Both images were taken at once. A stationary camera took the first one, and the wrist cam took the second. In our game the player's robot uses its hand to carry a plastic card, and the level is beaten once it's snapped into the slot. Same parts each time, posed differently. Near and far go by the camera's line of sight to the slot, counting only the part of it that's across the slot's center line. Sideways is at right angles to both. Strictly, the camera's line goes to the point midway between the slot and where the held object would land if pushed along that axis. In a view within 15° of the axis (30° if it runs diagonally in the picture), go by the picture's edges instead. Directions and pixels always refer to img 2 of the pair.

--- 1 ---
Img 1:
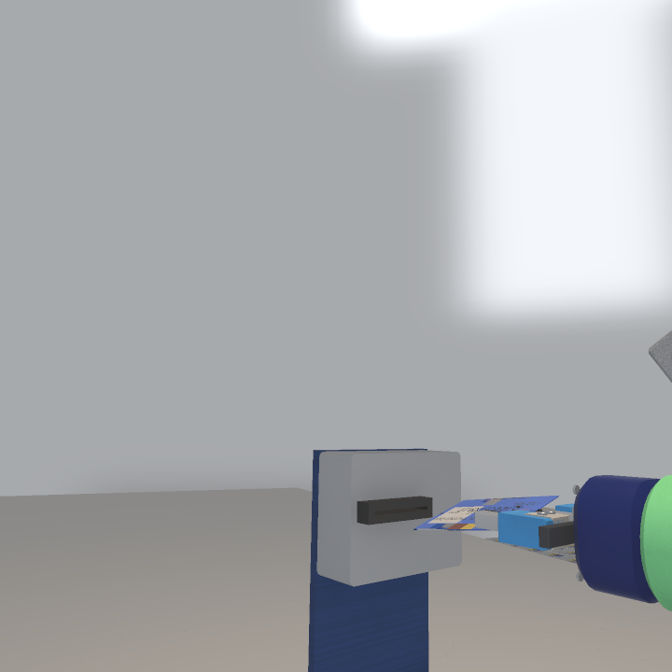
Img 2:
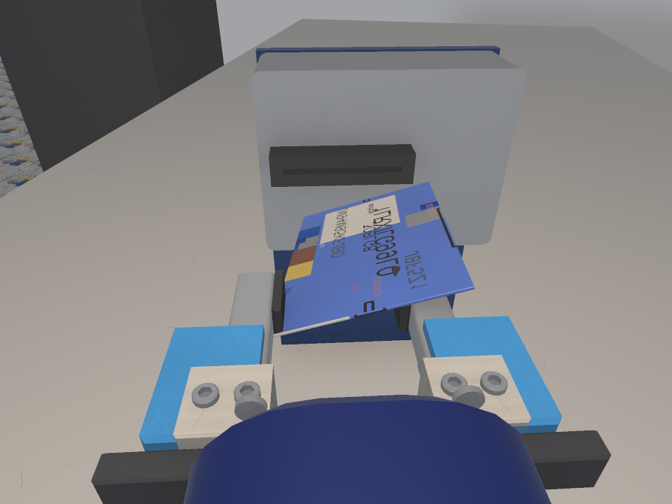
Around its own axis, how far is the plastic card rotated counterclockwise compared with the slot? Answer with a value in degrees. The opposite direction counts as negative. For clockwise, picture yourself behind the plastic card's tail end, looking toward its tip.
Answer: 18
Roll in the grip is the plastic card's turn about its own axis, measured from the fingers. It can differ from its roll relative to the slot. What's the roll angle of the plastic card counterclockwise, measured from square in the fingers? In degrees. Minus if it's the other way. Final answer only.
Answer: 17
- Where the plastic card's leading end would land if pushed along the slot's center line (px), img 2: [358, 169]

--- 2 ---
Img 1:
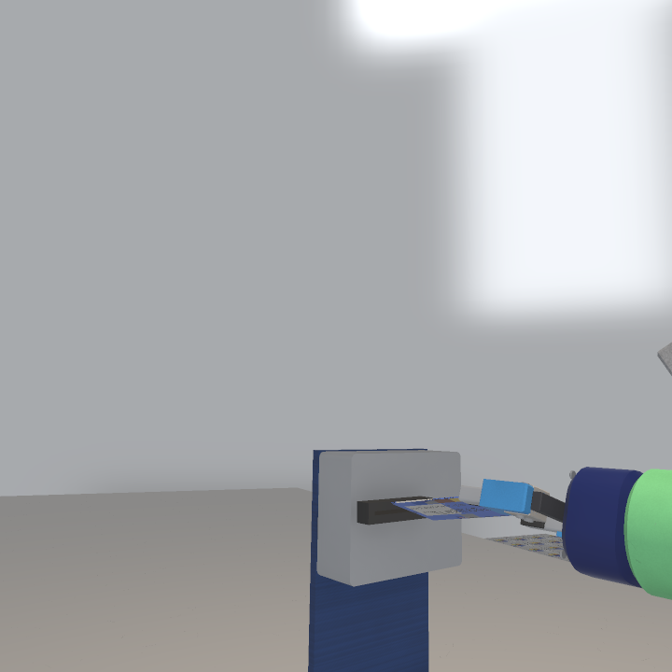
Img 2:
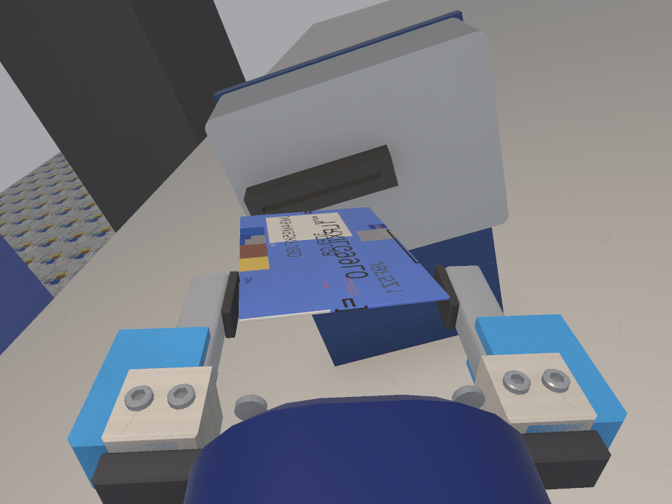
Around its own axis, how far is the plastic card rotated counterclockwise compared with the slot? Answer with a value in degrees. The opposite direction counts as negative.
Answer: -17
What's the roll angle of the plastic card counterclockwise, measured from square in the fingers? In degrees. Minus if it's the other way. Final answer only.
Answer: 1
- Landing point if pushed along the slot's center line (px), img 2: [306, 193]

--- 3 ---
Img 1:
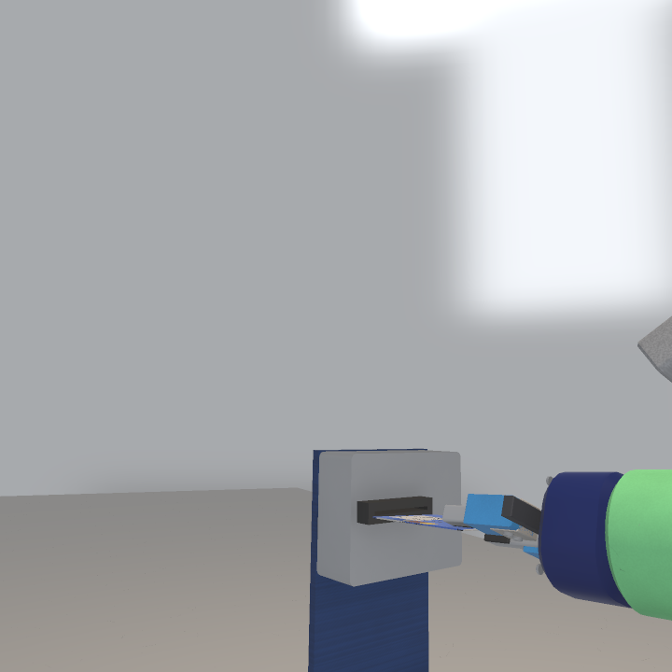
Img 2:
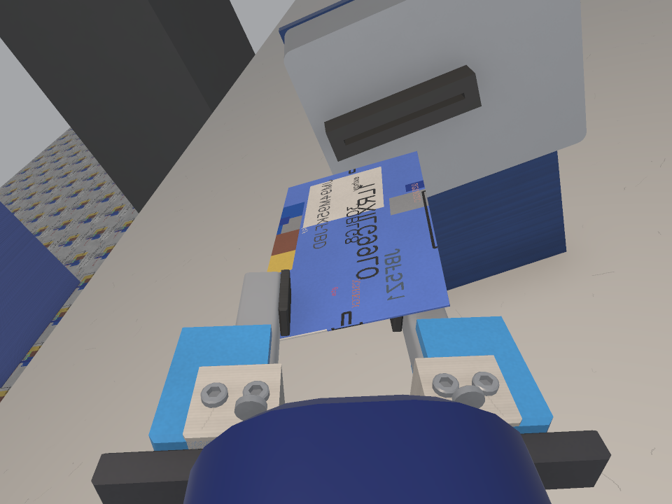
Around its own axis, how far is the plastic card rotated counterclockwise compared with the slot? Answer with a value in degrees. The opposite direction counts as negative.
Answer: -2
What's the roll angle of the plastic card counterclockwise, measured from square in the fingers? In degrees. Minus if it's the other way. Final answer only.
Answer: 19
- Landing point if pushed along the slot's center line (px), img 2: [344, 139]

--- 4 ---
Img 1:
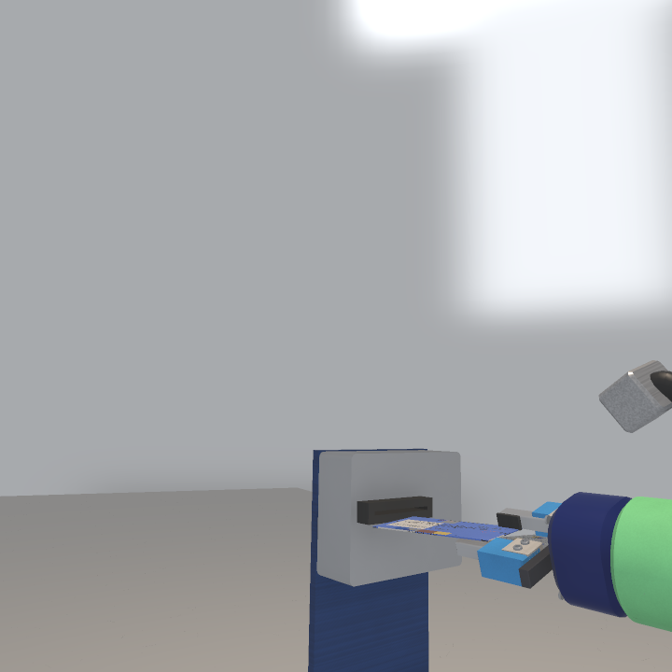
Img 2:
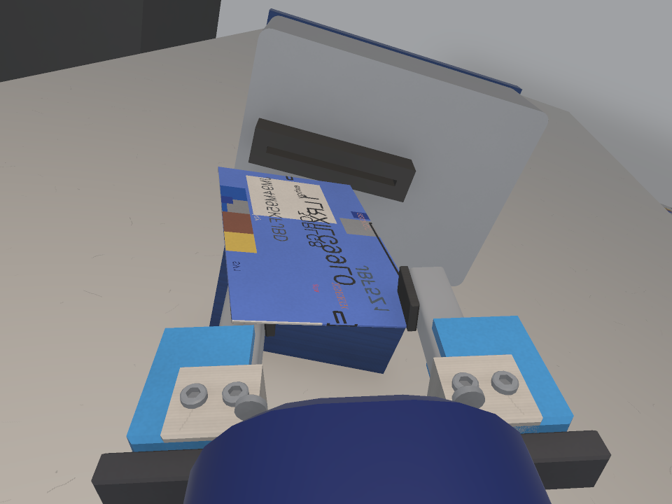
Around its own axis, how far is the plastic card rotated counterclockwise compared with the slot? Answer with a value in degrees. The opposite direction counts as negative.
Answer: 1
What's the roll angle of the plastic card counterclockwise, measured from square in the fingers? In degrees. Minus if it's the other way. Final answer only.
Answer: -15
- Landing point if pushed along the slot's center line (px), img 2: [288, 167]

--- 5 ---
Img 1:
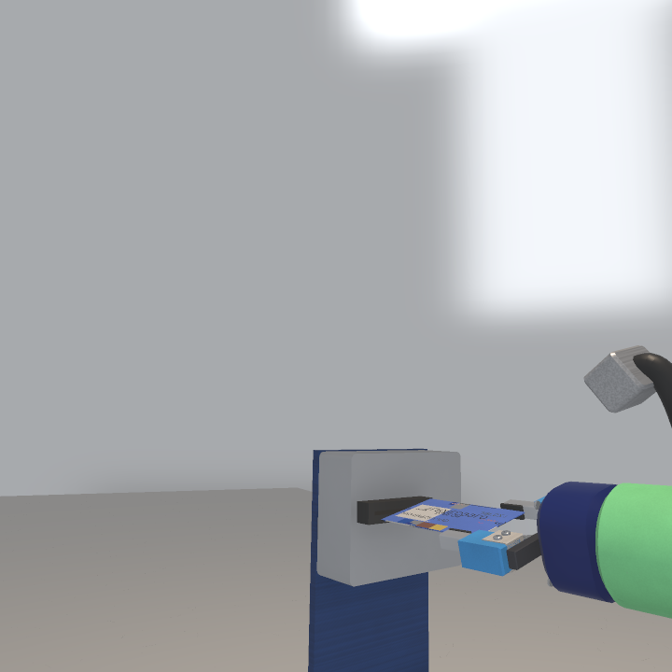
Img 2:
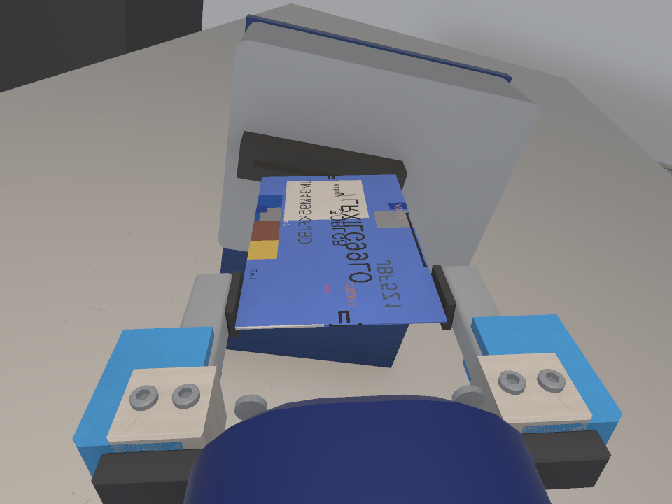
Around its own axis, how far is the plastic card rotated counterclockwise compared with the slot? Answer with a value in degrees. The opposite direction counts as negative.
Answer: 12
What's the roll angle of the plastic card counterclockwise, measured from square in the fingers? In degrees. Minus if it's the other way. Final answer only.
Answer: 0
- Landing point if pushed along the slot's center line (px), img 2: [329, 173]
